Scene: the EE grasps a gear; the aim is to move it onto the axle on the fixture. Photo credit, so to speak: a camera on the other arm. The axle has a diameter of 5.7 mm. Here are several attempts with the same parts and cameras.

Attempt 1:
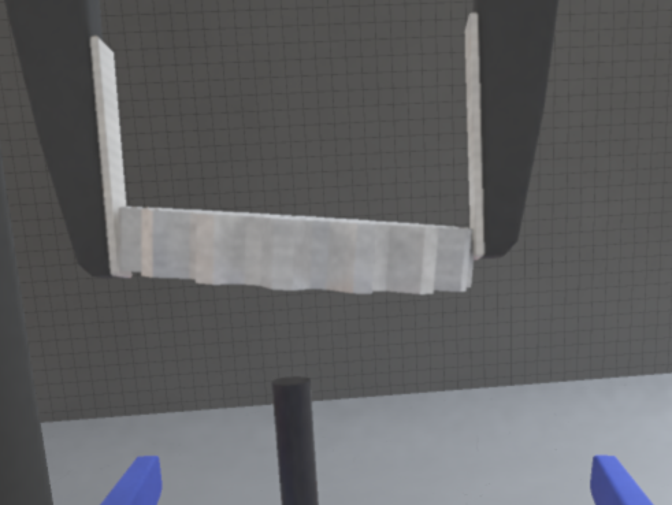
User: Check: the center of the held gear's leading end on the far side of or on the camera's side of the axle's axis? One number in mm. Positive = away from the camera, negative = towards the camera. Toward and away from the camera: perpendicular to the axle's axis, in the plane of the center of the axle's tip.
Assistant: 1.9
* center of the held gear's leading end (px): (296, 276)
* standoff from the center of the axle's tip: 14.8 mm

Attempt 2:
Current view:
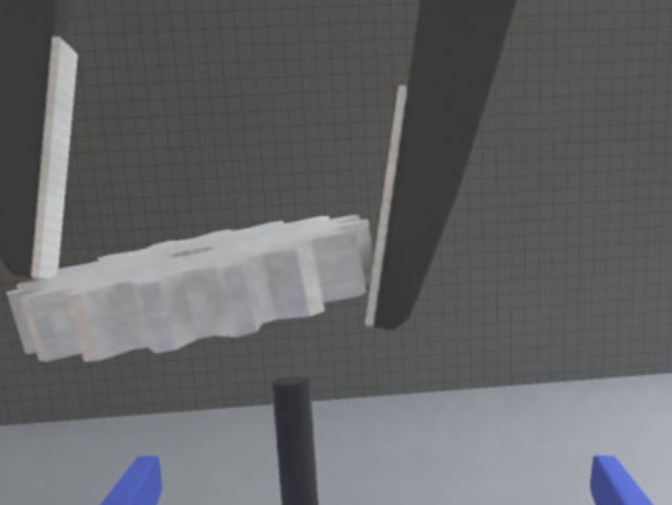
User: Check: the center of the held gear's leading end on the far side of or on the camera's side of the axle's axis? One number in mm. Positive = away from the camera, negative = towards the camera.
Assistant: -0.1
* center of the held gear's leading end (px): (204, 309)
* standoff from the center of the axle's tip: 11.2 mm

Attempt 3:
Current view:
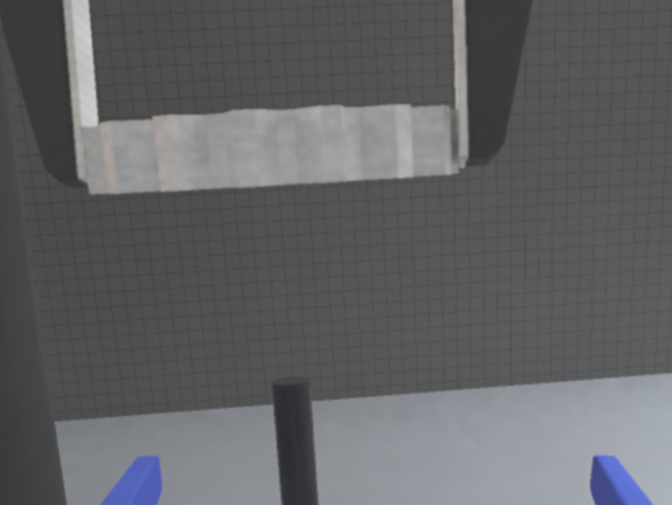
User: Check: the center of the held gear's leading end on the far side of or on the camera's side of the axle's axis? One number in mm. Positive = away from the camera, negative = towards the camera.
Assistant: 0.0
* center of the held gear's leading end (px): (276, 183)
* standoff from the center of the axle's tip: 27.7 mm

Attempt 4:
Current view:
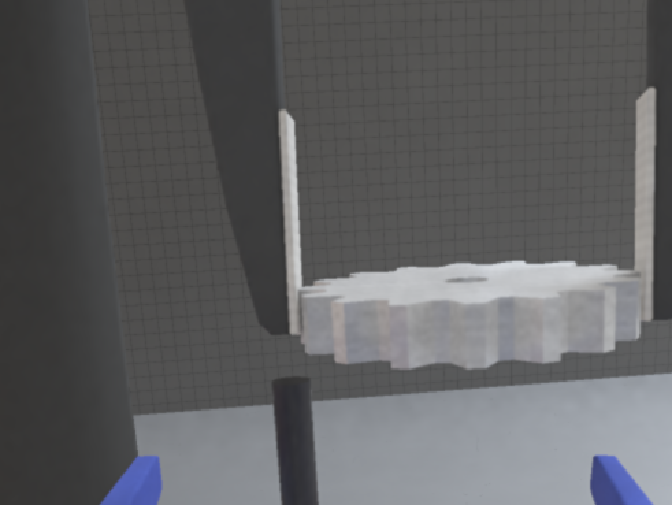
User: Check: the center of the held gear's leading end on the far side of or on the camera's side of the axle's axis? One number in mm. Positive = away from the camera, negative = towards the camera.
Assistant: 6.0
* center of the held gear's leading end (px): (467, 334)
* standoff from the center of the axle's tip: 4.5 mm

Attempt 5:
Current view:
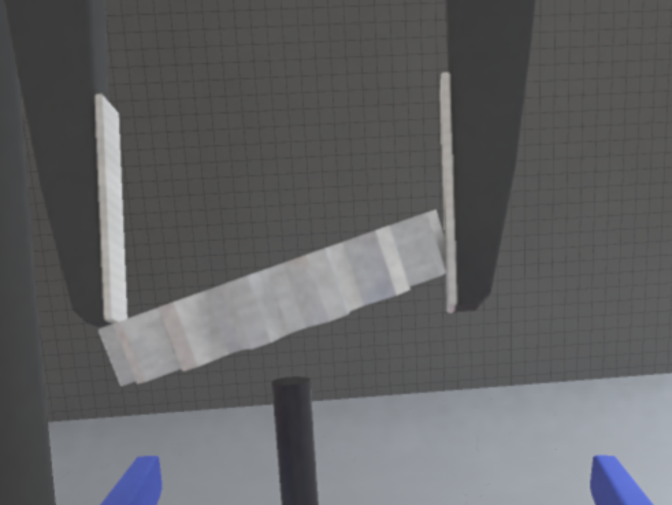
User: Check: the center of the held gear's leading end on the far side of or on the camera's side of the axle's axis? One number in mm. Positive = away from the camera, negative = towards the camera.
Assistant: -0.3
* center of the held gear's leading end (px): (286, 324)
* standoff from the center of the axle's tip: 8.4 mm

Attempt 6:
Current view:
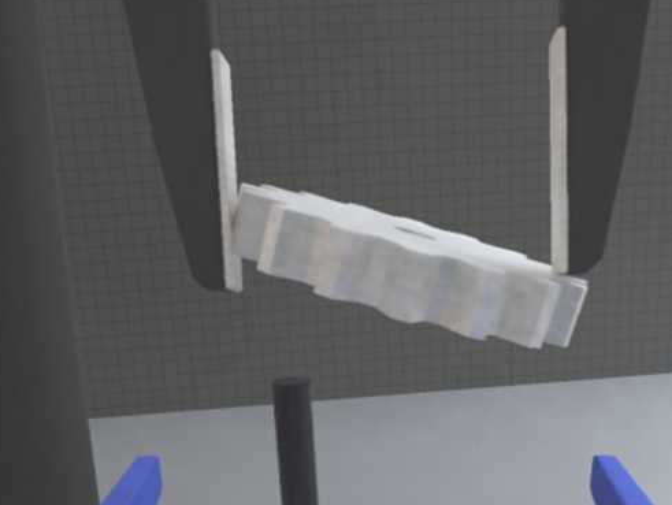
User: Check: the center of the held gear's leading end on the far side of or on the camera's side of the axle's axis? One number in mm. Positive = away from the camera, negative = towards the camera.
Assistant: -0.3
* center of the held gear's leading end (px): (399, 289)
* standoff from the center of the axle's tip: 12.4 mm

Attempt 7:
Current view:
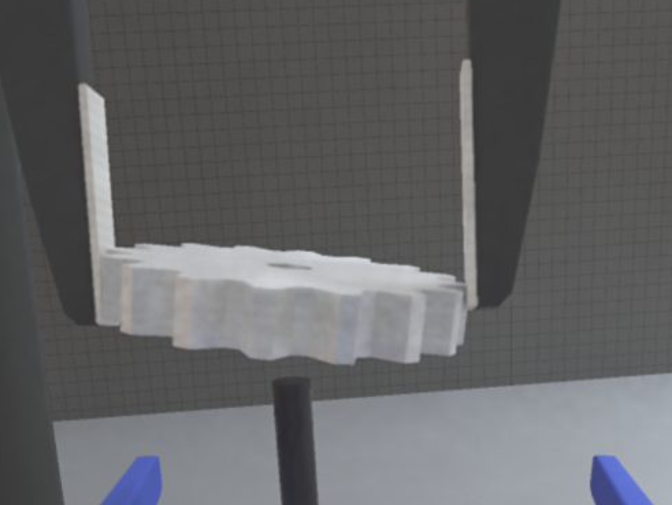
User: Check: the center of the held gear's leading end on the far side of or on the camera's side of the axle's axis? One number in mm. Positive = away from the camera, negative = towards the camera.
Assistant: -3.6
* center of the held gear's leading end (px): (284, 325)
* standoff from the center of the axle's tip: 8.7 mm

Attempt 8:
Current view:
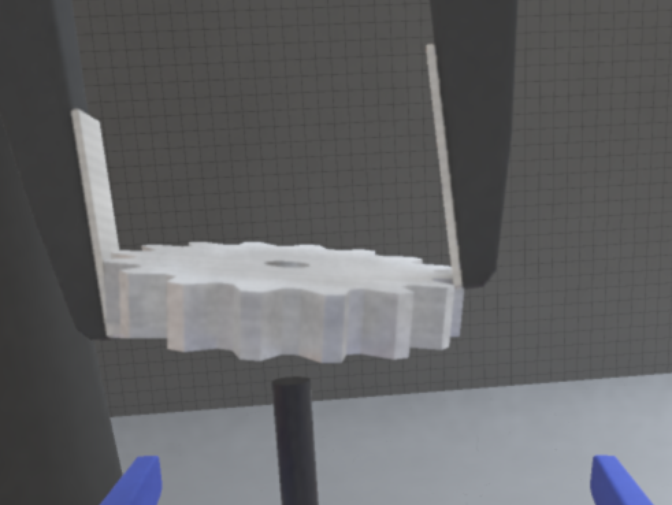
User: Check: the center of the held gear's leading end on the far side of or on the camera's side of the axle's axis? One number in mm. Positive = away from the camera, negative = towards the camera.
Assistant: -0.3
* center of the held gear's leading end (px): (285, 321)
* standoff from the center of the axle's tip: 8.7 mm
